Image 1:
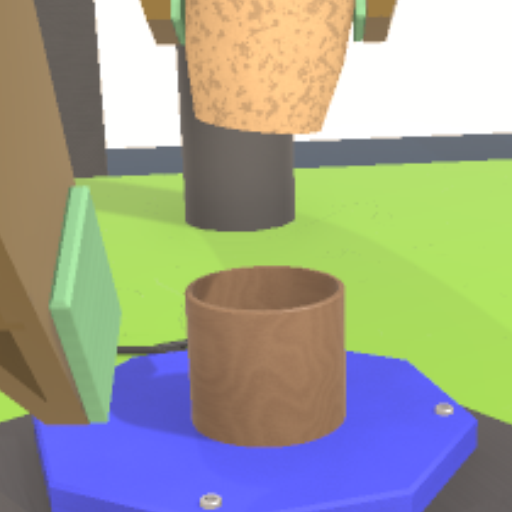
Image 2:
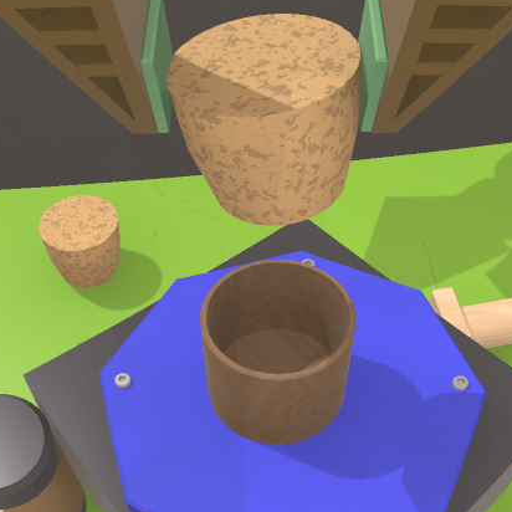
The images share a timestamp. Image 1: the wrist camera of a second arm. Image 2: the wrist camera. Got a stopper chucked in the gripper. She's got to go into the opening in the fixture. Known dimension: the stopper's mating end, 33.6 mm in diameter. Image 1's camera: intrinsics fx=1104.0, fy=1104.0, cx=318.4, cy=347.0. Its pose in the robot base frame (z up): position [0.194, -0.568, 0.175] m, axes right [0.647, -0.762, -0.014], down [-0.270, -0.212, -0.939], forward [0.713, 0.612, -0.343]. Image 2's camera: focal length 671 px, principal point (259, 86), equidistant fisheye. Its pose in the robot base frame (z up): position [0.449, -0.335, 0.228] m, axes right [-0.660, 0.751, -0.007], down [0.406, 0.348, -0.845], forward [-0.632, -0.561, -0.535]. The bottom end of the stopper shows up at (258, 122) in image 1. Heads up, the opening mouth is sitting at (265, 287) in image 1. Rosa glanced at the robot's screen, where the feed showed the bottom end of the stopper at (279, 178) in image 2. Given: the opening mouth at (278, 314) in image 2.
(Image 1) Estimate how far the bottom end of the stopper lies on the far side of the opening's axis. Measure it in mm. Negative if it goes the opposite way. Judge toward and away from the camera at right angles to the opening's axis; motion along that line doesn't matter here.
-4.9

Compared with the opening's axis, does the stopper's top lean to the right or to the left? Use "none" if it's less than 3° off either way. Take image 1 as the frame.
Right

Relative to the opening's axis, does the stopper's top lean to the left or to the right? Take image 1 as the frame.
Right
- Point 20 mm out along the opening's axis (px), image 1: (262, 201)
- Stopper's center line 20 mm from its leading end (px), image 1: (267, 26)
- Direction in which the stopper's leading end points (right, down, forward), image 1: [-0.11, 0.94, 0.33]
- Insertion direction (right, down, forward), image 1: [0.01, 0.94, 0.34]
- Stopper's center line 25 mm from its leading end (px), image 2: (264, 75)
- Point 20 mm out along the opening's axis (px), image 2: (279, 257)
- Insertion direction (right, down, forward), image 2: [0.01, 0.85, 0.53]
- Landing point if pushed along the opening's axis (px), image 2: (277, 299)
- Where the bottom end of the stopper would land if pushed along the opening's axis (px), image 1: (264, 293)
